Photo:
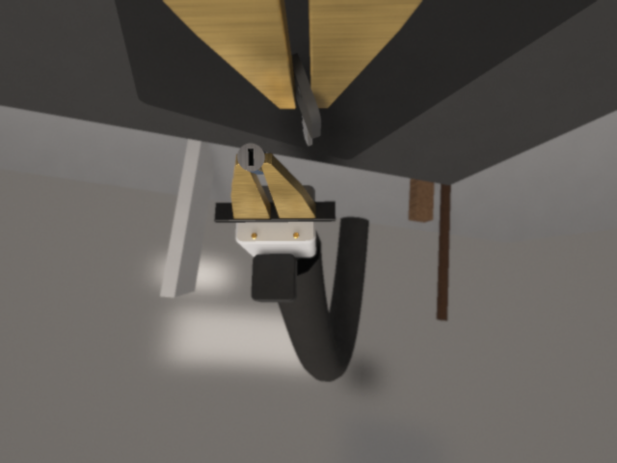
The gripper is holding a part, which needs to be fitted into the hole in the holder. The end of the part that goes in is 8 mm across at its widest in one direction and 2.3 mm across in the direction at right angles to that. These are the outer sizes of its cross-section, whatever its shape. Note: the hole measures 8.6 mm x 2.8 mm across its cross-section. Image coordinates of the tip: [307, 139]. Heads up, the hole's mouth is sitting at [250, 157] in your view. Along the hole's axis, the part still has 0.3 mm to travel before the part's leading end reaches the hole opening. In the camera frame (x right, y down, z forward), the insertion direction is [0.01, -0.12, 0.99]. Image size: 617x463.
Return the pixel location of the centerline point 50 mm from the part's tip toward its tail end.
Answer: [304, 93]

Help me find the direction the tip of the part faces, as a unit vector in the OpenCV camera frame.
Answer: [0.02, 0.01, 1.00]

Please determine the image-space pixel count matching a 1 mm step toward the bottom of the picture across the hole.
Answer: 2.0

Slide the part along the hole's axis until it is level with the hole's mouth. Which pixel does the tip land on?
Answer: [307, 139]

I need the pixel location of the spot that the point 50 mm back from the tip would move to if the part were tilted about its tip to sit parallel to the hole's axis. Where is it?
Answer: [305, 113]

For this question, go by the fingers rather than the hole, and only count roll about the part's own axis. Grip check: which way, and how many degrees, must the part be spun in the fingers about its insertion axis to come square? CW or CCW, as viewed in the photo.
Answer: CW 20°

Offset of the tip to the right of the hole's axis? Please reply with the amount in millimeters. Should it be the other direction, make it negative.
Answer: 29.0

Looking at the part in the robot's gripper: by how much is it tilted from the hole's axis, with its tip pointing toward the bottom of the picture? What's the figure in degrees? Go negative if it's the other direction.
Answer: 8

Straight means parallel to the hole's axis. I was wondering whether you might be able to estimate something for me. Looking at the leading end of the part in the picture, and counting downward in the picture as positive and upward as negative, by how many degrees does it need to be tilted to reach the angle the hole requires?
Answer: -8°

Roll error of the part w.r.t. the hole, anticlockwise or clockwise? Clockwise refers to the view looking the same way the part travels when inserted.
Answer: anticlockwise

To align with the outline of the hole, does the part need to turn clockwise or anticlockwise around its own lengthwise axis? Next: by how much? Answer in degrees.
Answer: clockwise, 20°

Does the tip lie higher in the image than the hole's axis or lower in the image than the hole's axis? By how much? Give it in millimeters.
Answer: higher, 8.7 mm
